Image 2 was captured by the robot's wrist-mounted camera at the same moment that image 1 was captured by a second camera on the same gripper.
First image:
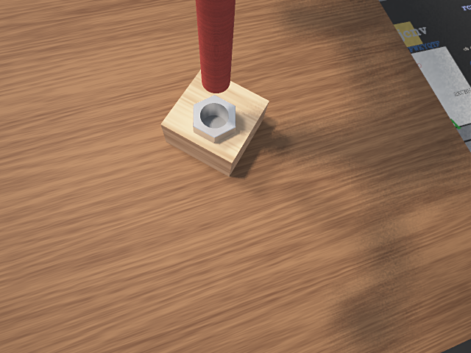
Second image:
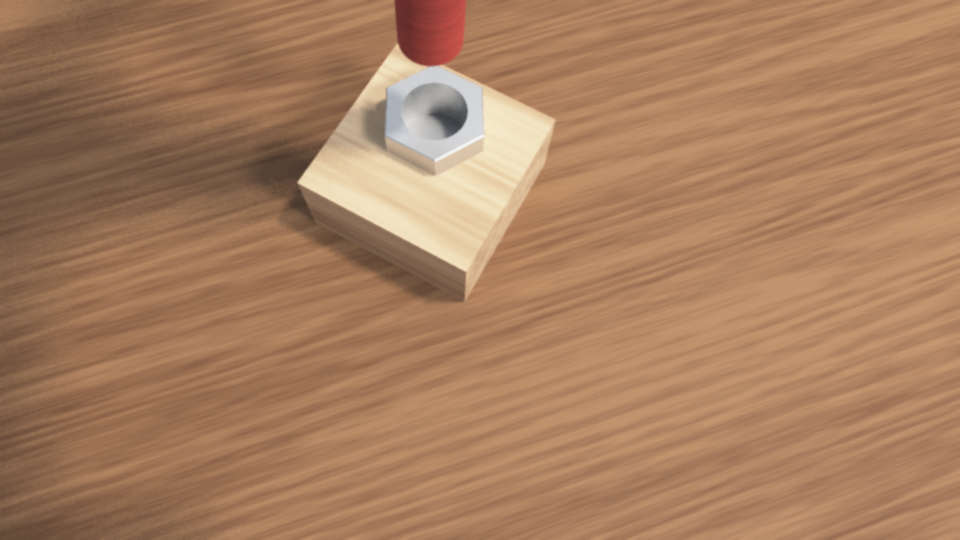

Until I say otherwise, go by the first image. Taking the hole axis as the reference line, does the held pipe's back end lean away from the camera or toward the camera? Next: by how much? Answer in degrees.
0.8° away

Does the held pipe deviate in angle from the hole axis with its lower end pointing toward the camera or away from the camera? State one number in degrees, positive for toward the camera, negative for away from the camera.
0.8

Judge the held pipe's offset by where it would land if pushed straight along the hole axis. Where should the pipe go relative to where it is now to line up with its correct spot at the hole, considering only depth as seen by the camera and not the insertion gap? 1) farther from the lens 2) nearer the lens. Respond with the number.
2

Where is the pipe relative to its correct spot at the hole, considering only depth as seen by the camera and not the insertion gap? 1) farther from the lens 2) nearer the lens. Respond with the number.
1
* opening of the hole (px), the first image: (214,115)
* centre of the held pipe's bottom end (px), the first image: (215,81)
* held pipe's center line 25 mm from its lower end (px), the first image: (215,50)
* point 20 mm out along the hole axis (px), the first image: (215,99)
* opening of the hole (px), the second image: (434,110)
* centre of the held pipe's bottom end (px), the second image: (430,38)
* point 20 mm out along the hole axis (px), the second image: (433,70)
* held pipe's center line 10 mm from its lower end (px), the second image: (430,11)
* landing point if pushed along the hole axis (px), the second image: (433,116)
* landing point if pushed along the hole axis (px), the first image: (214,113)

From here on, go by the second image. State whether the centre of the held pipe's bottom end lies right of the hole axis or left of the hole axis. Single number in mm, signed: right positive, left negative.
-0.3

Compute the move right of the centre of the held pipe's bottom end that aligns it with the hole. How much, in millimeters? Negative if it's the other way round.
0.3
